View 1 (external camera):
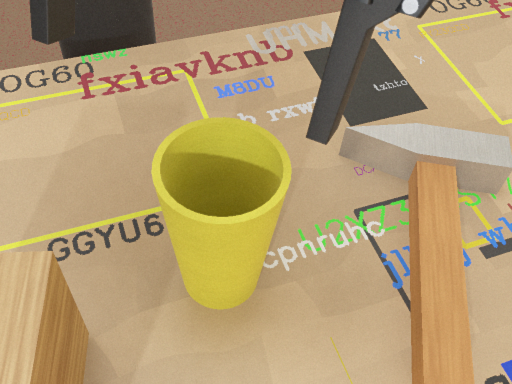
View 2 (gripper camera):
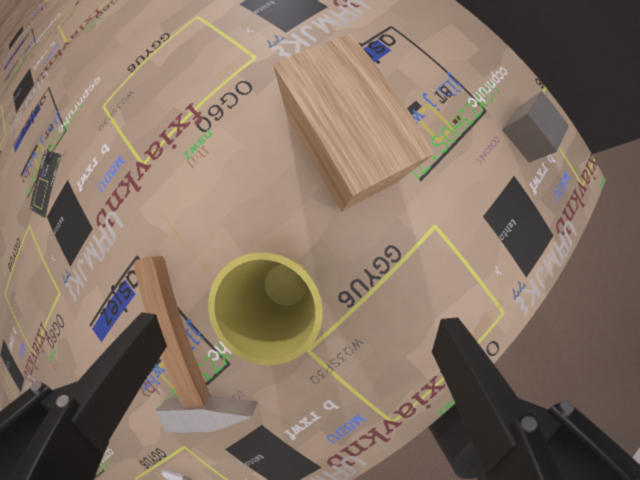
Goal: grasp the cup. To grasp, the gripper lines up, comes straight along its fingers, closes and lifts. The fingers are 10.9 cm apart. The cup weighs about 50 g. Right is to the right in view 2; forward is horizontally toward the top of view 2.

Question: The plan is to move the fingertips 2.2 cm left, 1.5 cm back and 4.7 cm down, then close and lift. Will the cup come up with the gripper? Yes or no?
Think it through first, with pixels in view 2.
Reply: Open fingertips: (174, 328) and (362, 337)
Their height above the table: 8.7 cm
Way in: clear.
The fingers overlap it by 1.2 cm from their tips.
Width at the pads: 5.5 cm
Once gripped, the pads press on it about 15° from head-on.
Weight: about 50 g
Center of mass: (277, 294)
The pads can hold that.
Answer: Yes

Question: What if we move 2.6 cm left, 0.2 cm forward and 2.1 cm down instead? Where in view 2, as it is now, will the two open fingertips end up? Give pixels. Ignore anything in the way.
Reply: (142, 309) and (363, 320)

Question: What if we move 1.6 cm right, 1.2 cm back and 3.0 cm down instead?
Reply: (222, 340) and (438, 338)

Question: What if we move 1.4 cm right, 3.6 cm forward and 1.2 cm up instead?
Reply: (170, 242) and (486, 242)

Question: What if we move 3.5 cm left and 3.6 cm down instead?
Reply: (144, 306) and (338, 316)

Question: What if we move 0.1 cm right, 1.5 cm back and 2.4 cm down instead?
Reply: (191, 346) and (415, 350)

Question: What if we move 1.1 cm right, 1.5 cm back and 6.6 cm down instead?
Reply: (234, 324) and (408, 324)

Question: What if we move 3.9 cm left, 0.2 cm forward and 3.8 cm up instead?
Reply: (36, 335) and (343, 390)

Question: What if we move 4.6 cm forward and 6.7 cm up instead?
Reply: (6, 194) and (590, 183)
